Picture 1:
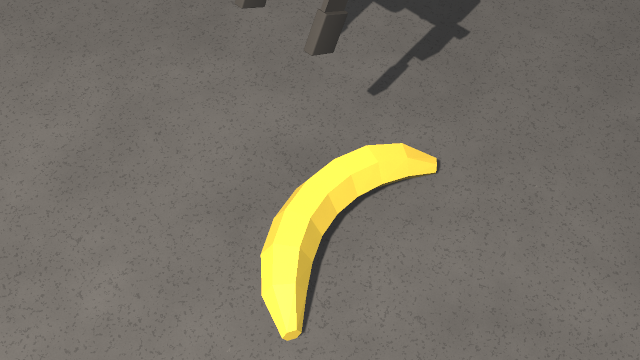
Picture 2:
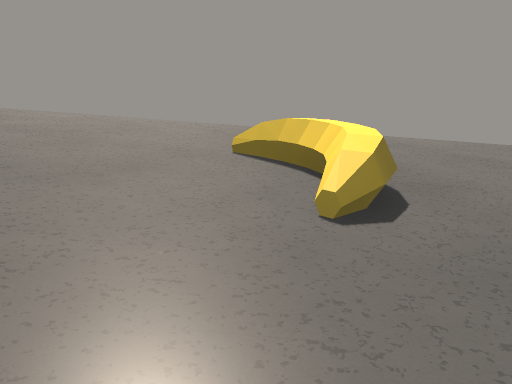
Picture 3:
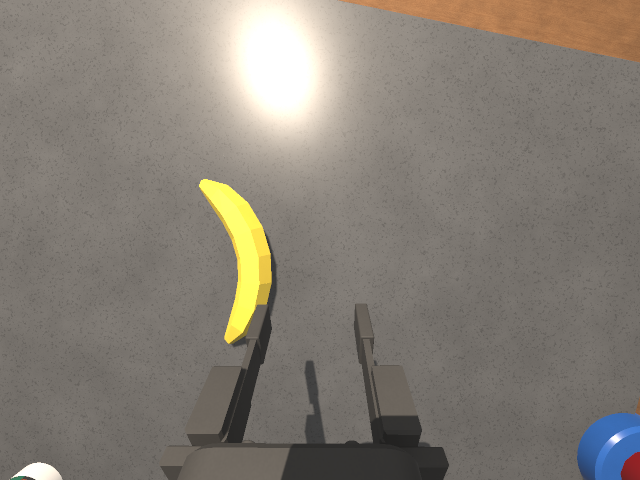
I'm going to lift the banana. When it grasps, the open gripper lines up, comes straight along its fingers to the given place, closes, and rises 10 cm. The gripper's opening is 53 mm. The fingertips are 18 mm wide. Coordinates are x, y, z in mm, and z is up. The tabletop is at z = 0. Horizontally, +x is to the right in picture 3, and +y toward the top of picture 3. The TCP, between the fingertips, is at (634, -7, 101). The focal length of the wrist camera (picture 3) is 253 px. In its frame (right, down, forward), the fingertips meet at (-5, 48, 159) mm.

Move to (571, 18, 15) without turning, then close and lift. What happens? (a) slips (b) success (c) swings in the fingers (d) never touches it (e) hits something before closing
b

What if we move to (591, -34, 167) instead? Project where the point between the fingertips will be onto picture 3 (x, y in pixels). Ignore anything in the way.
(188, 445)

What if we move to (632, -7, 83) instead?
(310, 308)

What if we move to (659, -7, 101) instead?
(352, 316)

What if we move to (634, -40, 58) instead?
(315, 339)

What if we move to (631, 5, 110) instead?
(306, 302)

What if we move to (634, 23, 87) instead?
(313, 266)

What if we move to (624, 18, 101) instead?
(296, 278)

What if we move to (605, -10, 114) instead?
(260, 329)
